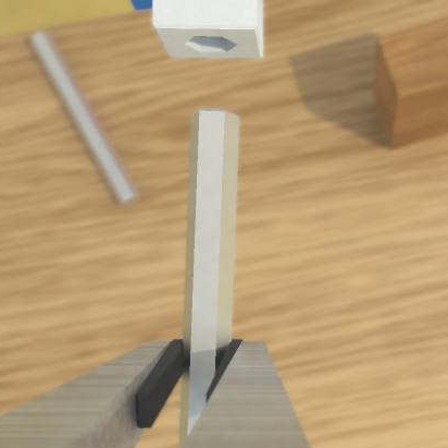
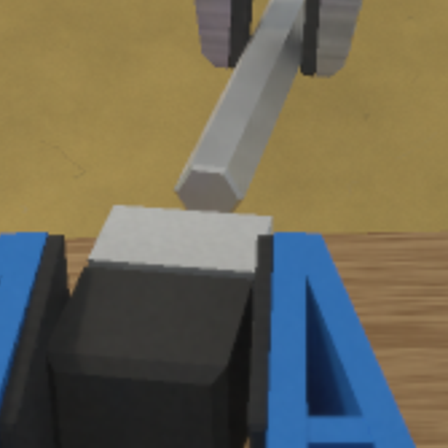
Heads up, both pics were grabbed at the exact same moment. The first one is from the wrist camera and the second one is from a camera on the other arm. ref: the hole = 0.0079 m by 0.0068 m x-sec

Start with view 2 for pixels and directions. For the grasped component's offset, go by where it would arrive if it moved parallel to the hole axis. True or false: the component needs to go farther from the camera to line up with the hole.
True

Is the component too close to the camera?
Yes.

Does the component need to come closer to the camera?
No.

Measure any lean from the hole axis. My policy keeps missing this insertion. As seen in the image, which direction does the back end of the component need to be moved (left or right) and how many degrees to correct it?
Left, 2.2 degrees

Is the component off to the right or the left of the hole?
It's off to the left.
